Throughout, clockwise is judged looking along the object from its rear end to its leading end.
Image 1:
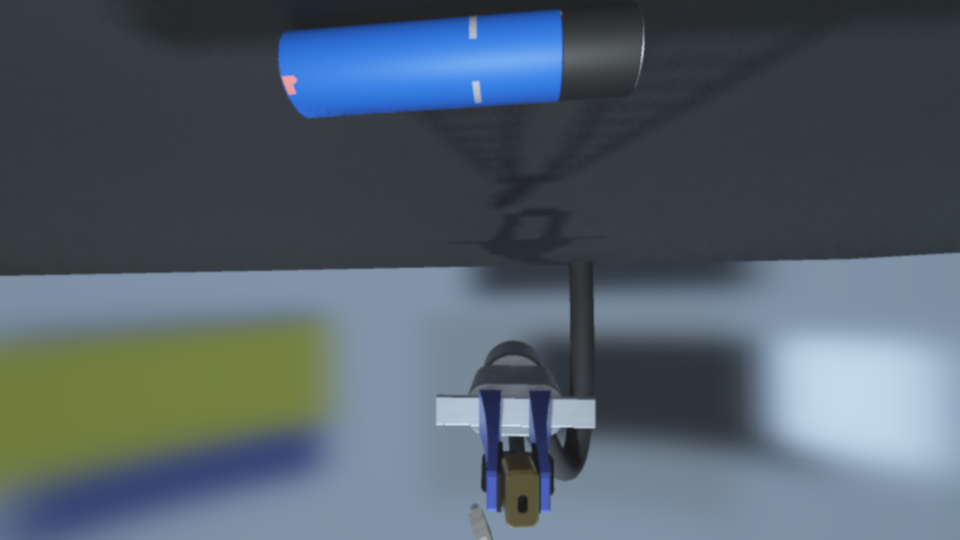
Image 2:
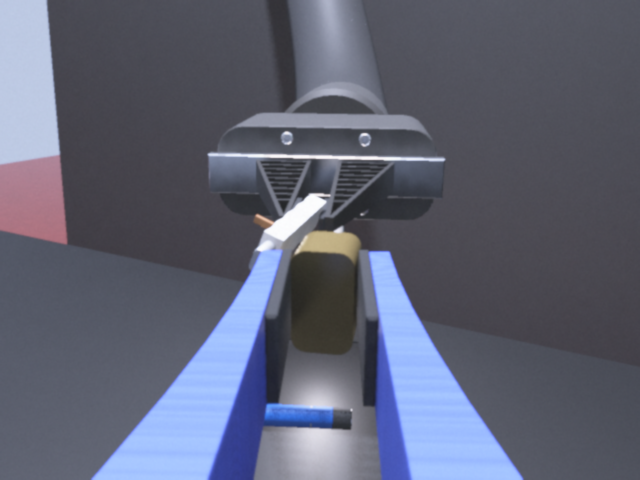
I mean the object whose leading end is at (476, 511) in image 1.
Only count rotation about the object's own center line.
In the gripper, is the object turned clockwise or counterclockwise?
Counterclockwise

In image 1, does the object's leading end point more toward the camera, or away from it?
Away

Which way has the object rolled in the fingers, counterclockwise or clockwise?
Counterclockwise
